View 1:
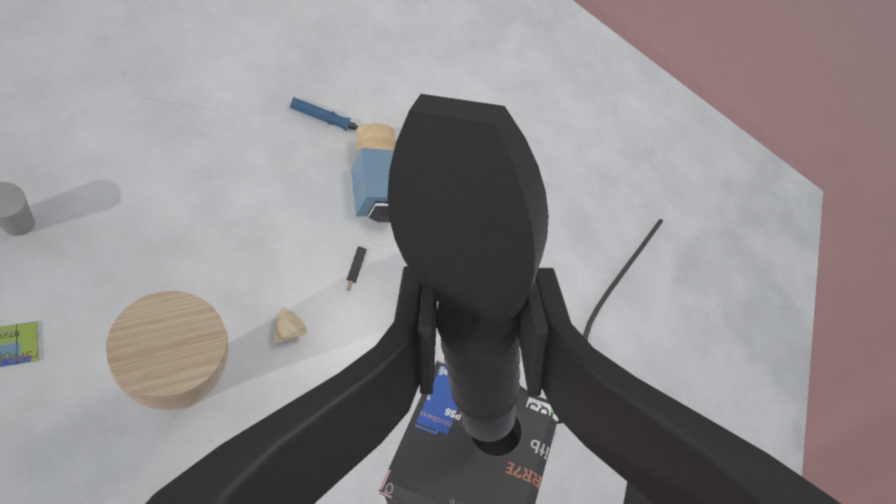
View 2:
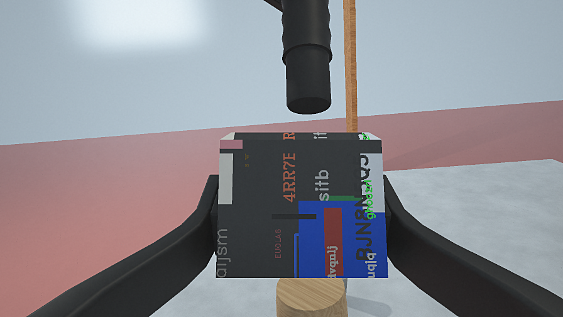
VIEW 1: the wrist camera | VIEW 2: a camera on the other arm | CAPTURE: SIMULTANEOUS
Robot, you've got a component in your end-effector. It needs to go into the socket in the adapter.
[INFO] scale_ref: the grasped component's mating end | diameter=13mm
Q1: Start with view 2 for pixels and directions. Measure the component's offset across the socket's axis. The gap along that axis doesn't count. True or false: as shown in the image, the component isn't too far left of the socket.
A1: False

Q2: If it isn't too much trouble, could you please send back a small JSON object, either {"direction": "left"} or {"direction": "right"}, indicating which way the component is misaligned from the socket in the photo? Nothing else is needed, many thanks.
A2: {"direction": "left"}

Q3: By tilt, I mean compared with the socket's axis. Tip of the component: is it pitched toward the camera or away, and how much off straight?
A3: Toward, 6°

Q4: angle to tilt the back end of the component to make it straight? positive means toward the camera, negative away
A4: +6°

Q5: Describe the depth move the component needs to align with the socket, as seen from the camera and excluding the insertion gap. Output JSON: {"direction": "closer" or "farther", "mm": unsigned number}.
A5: {"direction": "closer", "mm": 2.0}

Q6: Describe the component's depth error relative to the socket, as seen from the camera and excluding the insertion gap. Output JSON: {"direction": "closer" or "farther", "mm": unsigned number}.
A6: {"direction": "farther", "mm": 2.0}

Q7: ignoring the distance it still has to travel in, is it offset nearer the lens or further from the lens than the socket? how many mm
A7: further from the lens, 2.0 mm
